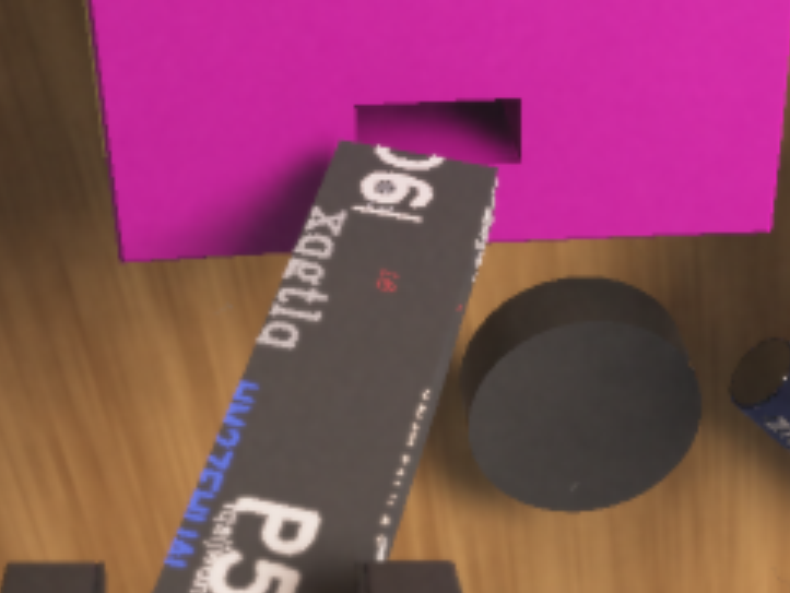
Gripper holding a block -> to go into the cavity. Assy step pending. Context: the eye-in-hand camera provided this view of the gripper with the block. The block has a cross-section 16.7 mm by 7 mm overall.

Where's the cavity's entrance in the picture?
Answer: (439, 134)

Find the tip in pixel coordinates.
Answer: (417, 177)

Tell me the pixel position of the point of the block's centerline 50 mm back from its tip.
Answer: (286, 543)

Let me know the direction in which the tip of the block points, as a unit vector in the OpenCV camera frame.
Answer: [0.34, -0.75, 0.57]

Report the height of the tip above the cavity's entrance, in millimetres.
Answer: 4.4 mm

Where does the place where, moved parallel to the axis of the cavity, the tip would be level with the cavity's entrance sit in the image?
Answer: (413, 157)

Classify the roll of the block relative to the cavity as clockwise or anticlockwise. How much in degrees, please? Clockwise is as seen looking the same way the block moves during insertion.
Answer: Clockwise, 3 degrees

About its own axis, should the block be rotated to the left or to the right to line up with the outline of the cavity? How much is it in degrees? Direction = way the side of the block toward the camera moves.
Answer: Left, 3 degrees

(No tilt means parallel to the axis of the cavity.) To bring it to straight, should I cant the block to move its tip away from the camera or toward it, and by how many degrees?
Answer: Tip away from the camera, 7°

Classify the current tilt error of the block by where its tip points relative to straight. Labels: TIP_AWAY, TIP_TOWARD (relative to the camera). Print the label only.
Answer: TIP_TOWARD

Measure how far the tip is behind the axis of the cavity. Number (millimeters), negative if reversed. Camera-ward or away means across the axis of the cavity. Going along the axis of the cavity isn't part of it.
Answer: 2.2

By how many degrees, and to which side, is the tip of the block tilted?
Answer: 20° to the right

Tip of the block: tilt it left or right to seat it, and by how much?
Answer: Left by 20°

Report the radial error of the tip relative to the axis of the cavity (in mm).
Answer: 3.8 mm
